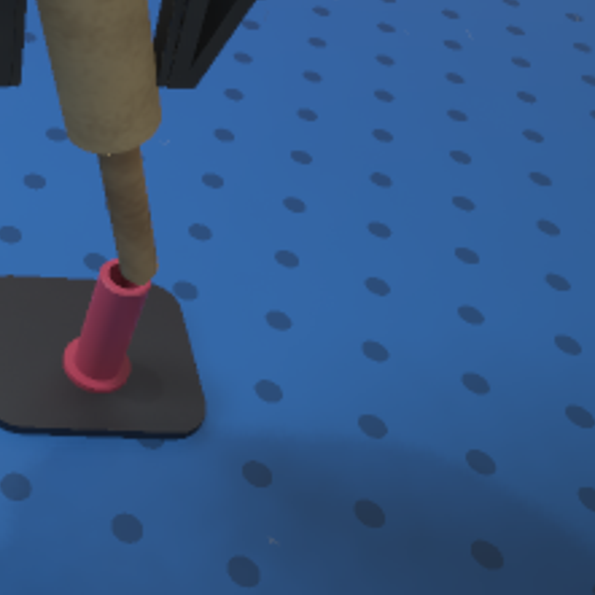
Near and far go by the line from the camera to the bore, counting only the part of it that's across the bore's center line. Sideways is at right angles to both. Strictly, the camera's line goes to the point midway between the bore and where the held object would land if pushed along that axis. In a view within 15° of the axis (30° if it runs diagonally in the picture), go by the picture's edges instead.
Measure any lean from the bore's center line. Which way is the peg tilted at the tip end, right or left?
Right
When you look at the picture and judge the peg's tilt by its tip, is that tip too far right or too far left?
The tip is too far right.
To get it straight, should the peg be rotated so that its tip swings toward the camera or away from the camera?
Toward the camera
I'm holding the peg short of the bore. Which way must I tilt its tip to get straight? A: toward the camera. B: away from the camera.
A
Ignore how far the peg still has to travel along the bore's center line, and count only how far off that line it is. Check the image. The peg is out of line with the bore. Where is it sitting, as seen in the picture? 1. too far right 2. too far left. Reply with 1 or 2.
1
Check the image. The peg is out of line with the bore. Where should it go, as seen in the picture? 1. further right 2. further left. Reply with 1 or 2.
2
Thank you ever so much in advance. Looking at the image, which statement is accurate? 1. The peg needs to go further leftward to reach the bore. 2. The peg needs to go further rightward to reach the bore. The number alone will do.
1
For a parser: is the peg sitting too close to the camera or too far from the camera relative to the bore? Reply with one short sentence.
It is too close to the camera.
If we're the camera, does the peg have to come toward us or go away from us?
away from us
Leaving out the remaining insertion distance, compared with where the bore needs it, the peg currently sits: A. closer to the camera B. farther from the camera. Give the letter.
A
